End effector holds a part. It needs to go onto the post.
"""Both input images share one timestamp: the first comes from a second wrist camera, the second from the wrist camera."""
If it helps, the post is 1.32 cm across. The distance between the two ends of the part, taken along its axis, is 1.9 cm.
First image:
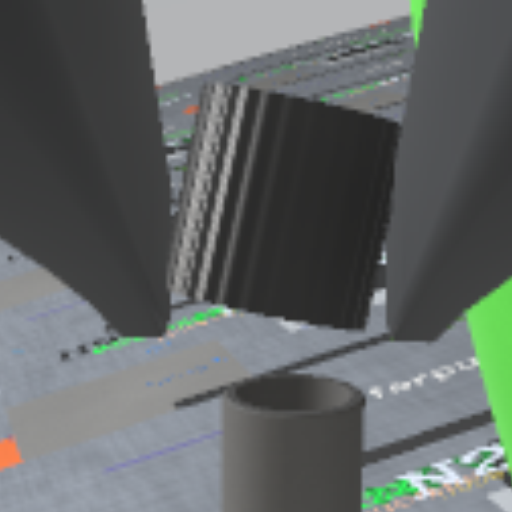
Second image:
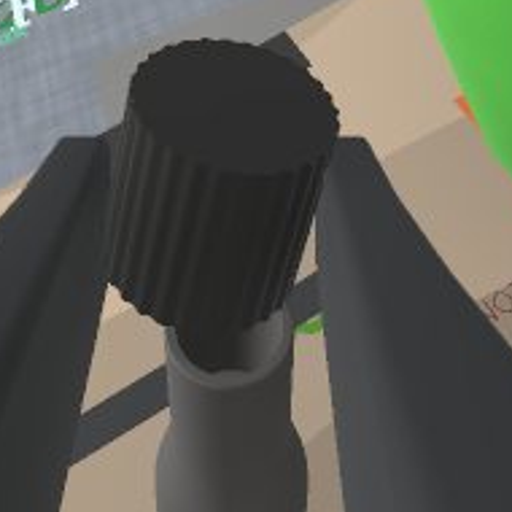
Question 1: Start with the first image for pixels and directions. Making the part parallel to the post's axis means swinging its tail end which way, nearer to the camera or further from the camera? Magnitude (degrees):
Nearer, 11°
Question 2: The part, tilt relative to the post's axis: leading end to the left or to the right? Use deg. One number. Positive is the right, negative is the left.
-11
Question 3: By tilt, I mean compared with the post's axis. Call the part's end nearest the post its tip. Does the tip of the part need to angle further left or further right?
Further right
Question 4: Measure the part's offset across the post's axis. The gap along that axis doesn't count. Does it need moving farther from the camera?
No.
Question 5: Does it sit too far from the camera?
Yes.
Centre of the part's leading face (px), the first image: [262, 308]
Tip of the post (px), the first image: [293, 393]
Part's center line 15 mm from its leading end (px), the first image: [296, 150]
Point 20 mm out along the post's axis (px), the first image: [297, 179]
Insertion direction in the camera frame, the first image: [-0.01, 0.93, 0.36]
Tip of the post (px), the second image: [229, 326]
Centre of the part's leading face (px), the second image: [198, 255]
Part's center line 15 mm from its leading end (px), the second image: [226, 137]
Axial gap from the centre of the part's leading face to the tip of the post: 7.2 mm
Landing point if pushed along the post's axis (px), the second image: [200, 297]
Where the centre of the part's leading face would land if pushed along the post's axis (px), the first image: [261, 382]
